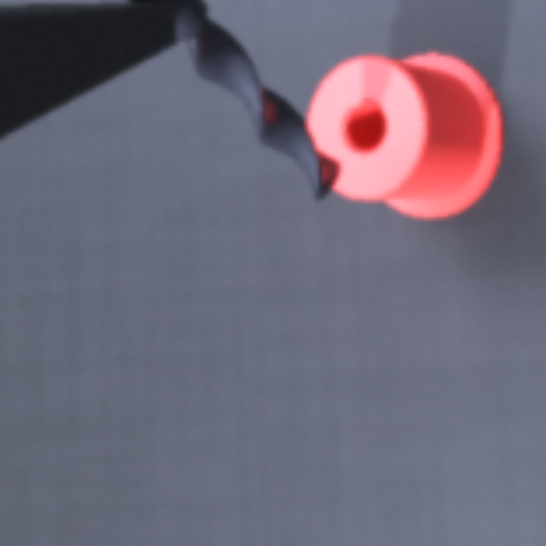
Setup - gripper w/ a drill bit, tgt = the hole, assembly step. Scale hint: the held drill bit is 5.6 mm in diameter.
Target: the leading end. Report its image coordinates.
x=327, y=181
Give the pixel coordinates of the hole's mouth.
x=364, y=126
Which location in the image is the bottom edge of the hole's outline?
x=362, y=150
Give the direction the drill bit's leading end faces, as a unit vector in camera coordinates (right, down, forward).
[0.42, 0.62, 0.66]
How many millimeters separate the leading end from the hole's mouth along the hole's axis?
7 mm
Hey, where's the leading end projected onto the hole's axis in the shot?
x=333, y=122
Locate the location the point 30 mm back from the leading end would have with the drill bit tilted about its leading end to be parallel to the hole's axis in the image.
x=162, y=172
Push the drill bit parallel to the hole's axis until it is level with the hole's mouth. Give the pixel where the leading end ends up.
x=358, y=183
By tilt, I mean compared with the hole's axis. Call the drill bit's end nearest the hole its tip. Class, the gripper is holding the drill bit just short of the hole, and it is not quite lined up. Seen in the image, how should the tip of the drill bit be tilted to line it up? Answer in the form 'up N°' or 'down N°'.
up 28°
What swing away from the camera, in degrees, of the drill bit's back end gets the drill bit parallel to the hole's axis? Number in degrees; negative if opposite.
1
